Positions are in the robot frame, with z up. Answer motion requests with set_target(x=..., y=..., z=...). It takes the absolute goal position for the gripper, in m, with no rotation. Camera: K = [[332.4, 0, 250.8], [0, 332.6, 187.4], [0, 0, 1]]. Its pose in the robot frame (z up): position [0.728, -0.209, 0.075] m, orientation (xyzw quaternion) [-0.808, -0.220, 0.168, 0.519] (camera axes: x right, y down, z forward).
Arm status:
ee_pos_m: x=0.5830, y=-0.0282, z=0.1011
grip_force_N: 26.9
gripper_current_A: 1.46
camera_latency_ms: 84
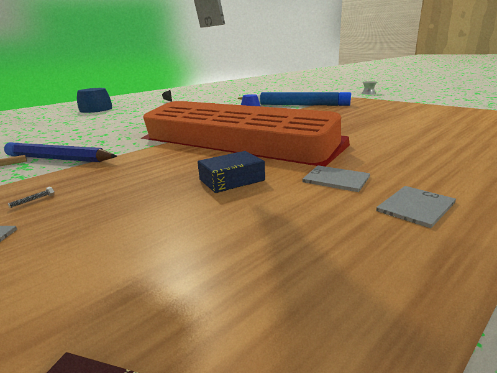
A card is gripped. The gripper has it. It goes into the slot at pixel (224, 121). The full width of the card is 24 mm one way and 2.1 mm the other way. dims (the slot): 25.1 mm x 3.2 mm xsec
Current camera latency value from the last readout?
84 ms
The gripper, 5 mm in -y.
set_target(x=0.5830, y=-0.0332, z=0.1011)
